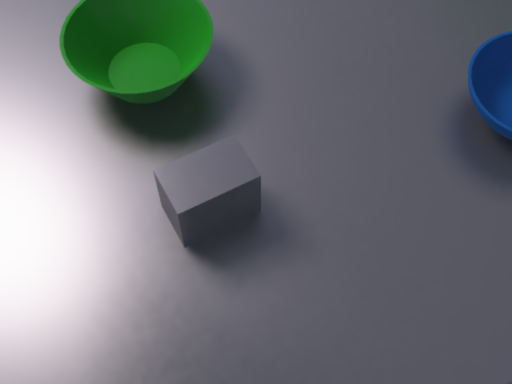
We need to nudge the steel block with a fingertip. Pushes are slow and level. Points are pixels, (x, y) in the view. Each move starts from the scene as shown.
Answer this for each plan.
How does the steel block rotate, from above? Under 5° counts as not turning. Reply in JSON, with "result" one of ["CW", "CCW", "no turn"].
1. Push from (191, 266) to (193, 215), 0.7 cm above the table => {"result": "CW"}
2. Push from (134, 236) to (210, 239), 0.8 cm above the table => {"result": "CCW"}
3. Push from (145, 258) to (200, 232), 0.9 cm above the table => {"result": "CCW"}
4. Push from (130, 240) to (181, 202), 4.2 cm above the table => {"result": "no turn"}
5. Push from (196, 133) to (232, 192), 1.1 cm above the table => {"result": "CW"}
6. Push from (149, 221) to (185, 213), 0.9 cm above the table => {"result": "no turn"}
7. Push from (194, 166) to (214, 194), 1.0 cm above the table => {"result": "CW"}
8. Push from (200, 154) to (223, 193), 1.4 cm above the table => {"result": "CW"}
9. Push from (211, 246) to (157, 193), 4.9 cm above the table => {"result": "CW"}
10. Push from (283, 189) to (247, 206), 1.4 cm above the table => {"result": "CW"}
